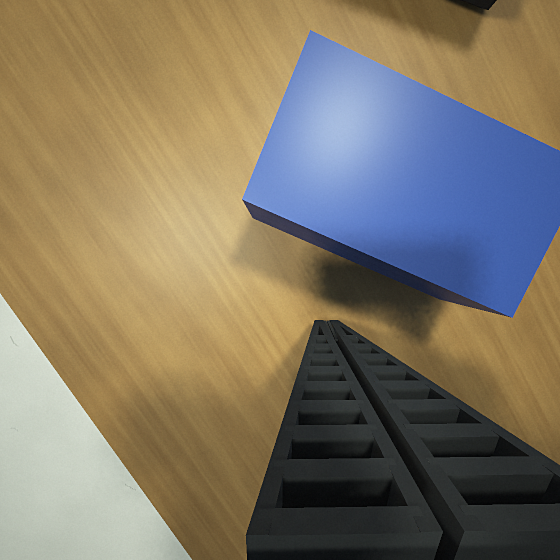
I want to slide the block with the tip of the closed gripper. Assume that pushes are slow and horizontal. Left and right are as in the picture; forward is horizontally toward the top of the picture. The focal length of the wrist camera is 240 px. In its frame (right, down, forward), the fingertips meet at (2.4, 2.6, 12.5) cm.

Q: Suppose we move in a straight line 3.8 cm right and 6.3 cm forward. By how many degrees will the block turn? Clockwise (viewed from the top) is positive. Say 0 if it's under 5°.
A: -31
